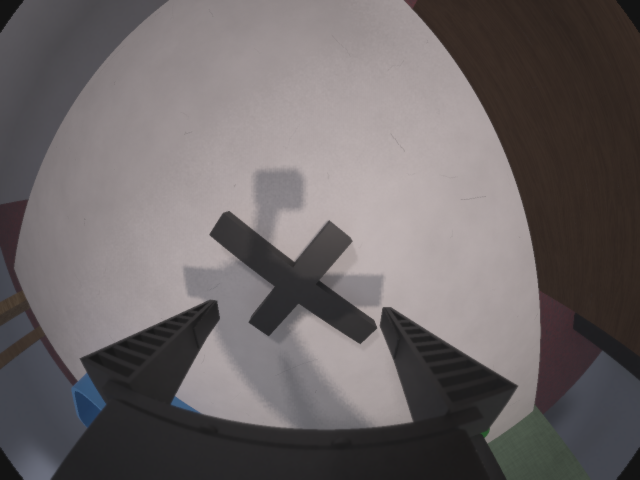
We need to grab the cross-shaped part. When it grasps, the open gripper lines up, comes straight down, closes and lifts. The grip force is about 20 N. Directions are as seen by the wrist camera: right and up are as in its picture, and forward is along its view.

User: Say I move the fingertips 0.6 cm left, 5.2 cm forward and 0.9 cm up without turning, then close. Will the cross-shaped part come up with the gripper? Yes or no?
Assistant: Yes

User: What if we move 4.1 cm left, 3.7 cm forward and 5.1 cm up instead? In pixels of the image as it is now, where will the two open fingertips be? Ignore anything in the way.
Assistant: (189, 226) and (309, 228)

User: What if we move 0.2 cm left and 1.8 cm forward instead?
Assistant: (227, 301) and (370, 307)

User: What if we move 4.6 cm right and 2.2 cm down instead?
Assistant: (297, 349) and (445, 342)

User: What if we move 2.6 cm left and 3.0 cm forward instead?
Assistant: (204, 295) and (332, 303)

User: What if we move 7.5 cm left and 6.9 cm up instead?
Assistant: (127, 198) and (246, 193)

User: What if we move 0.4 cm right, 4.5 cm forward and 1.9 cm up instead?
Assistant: (246, 268) and (372, 272)

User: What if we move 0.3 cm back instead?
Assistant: (216, 311) and (382, 318)
